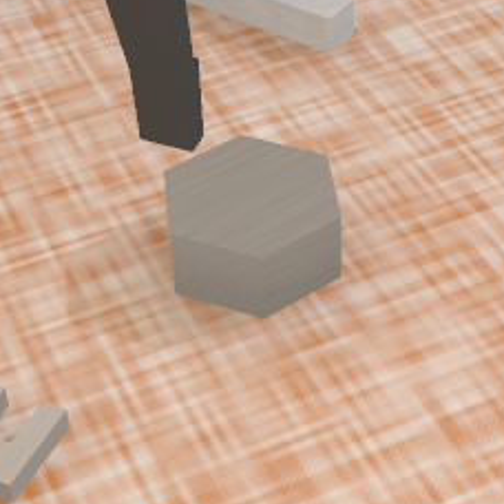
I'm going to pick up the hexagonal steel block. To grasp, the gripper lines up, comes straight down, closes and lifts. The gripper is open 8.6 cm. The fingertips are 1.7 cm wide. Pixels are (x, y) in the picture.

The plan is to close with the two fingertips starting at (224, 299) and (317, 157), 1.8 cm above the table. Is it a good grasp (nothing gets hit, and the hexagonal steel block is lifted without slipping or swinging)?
Yes.
